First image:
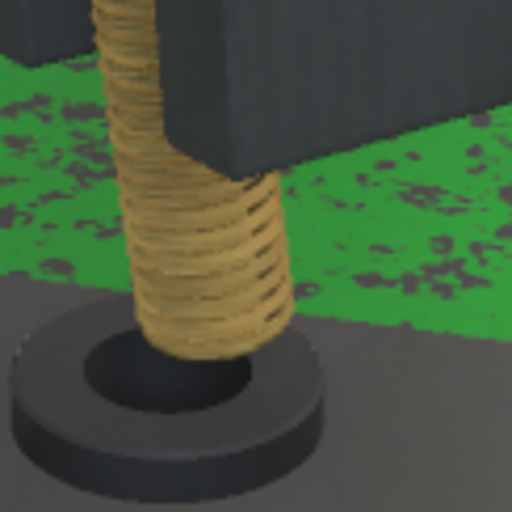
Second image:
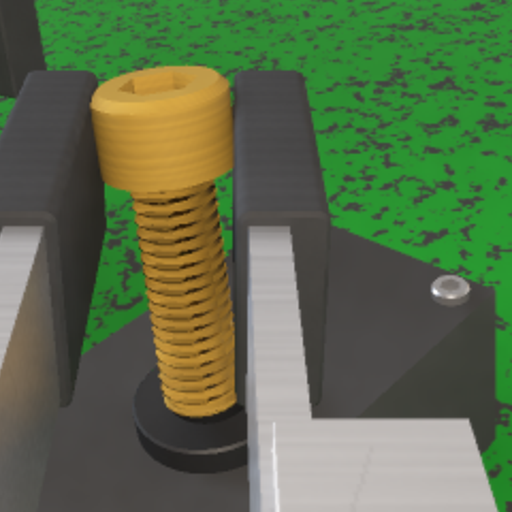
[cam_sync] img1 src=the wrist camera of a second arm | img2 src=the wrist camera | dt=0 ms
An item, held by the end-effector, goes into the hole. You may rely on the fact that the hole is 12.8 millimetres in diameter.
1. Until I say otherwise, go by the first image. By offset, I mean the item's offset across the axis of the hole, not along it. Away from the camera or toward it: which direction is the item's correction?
Toward the camera.
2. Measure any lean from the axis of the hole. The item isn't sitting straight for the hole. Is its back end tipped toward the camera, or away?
Toward
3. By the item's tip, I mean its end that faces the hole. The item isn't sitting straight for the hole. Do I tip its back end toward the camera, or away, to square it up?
Away
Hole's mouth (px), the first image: (167, 368)
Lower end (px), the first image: (216, 318)
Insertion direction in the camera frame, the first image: [-0.03, 0.88, 0.47]
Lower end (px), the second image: (203, 394)
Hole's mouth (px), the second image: (209, 393)
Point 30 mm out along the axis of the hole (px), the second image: (181, 227)
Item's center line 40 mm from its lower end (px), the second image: (165, 138)
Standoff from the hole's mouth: 3.4 mm
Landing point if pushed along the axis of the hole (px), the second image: (206, 412)
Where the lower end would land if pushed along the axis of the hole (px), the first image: (216, 357)
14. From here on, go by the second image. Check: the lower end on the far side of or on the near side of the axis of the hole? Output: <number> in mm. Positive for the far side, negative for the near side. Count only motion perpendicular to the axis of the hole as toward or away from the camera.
-3.9
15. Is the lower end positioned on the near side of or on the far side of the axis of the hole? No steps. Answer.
Near side
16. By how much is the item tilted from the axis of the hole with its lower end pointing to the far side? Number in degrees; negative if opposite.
-8
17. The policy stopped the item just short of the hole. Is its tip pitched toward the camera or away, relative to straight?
Its tip is pitched toward the camera.
